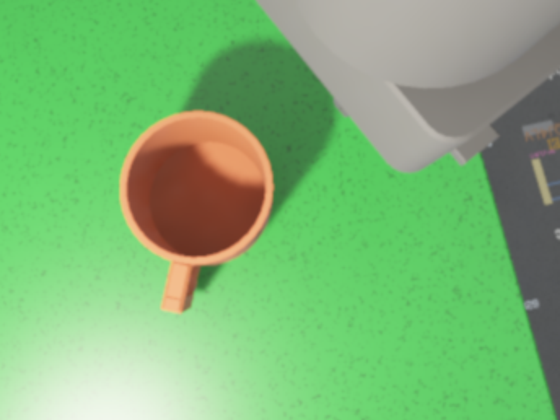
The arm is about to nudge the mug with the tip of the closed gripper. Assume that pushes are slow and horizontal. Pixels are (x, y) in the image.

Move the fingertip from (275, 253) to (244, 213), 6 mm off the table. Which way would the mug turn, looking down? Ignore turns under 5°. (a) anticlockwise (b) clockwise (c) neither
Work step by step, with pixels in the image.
In the image, it goes mostly up.
The center of mass is at (201, 203). Projected to the push's height, it's at (206, 207).
The push's line passes right of the center of mass.
Pushing up, right of the center of mass, turns it counterclockwise.
Answer: a
